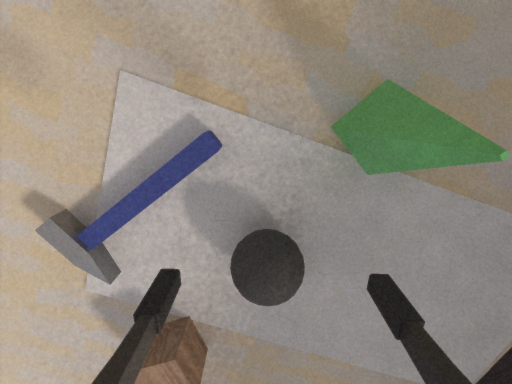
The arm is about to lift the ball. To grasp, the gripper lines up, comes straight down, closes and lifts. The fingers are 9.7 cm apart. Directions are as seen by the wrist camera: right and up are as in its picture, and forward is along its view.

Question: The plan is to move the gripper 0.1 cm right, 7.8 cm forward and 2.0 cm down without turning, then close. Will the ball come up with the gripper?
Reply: Yes

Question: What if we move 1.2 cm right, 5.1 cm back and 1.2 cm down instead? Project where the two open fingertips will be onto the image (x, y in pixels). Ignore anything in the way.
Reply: [170, 371] and [477, 379]

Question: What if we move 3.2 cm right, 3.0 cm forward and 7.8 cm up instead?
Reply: [245, 139] and [397, 142]

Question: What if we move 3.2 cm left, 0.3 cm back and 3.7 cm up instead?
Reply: [117, 206] and [307, 211]

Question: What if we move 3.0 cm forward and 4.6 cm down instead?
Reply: [194, 333] and [346, 336]
